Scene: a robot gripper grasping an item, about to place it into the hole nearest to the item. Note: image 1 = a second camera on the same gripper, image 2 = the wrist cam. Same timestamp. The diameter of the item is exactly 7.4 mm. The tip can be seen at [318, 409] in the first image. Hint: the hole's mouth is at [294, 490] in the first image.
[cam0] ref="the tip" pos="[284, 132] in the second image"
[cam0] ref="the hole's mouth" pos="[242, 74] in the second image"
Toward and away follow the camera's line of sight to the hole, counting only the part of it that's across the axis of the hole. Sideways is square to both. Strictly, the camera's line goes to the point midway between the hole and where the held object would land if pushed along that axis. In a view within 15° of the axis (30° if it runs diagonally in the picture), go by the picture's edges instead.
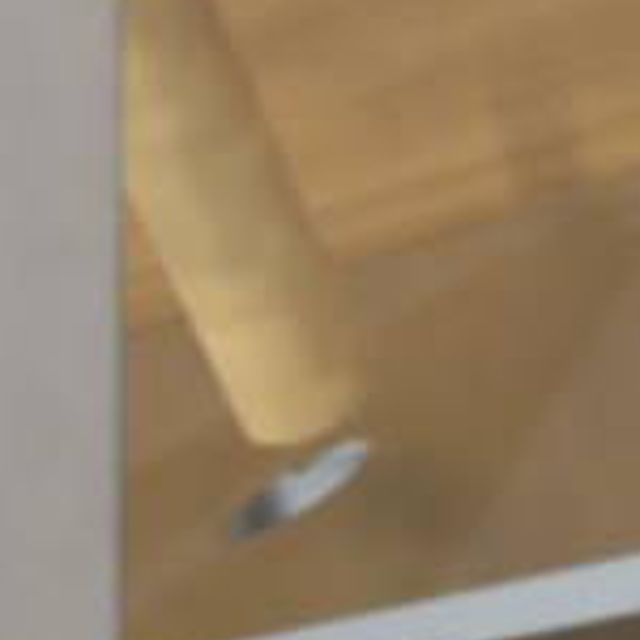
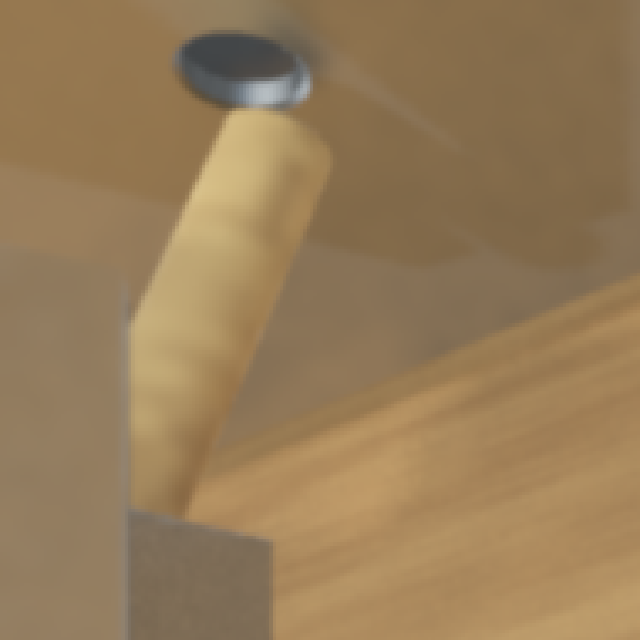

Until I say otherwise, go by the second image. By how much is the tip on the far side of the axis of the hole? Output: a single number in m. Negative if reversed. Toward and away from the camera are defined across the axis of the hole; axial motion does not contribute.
0.0026
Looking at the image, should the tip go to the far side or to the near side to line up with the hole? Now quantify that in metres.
0.0026 m to the near side
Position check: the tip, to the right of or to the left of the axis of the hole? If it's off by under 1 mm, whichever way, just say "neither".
right
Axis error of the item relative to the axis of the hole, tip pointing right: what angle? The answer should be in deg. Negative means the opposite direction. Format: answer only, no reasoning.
20.1
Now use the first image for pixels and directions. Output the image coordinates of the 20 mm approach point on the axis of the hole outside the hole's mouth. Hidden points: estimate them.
[127, 196]
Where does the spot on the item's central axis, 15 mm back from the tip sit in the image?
[227, 211]
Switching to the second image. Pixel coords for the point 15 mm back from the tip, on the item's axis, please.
[213, 295]
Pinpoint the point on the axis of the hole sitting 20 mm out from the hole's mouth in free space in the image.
[254, 300]
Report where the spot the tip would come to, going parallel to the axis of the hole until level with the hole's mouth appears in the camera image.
[283, 101]
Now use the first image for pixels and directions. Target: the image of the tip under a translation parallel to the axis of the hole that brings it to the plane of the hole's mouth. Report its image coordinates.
[341, 450]
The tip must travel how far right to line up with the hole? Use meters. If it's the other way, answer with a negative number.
-0.0030
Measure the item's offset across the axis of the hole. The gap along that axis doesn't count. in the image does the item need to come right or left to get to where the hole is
left
